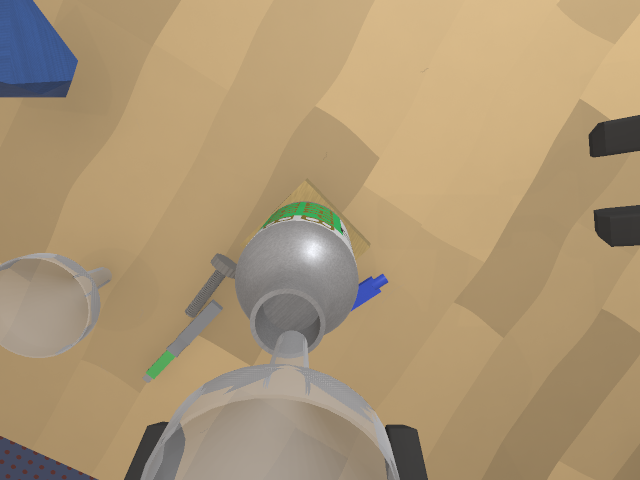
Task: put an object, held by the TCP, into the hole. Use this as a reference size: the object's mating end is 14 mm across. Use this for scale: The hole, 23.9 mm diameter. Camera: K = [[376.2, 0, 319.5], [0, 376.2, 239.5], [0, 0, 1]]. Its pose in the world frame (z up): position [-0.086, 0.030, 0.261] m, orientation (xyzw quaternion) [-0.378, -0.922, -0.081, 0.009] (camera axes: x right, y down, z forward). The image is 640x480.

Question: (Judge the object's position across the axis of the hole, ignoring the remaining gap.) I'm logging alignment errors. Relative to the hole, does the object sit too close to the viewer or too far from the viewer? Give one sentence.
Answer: It sits too far from the viewer.
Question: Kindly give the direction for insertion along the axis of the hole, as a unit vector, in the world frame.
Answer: [-0.13, 0.00, -0.99]
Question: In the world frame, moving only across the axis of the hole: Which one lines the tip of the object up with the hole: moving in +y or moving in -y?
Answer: -y
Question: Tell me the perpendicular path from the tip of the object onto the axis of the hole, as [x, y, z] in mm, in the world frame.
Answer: [-3.5, -6.1, 0.5]
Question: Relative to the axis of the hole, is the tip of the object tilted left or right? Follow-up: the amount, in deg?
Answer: 1° left
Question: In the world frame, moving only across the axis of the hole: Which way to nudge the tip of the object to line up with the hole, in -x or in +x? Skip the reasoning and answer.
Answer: -x
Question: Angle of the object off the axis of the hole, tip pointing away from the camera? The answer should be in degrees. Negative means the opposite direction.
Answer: 2
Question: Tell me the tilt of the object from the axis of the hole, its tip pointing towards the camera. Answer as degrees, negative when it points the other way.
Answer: -2
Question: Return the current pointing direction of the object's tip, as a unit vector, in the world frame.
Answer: [-0.09, 0.00, -1.00]
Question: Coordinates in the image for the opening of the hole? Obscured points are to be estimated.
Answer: [287, 324]
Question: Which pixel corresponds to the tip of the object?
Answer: [291, 344]
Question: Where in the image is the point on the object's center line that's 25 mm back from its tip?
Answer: [286, 385]
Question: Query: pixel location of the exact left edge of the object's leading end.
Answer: [276, 342]
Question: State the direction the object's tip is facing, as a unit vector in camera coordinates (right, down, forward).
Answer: [-0.01, -0.21, 0.98]
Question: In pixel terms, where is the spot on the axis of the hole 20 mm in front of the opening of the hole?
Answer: [281, 353]
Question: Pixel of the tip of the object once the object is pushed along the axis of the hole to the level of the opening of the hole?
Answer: [292, 341]
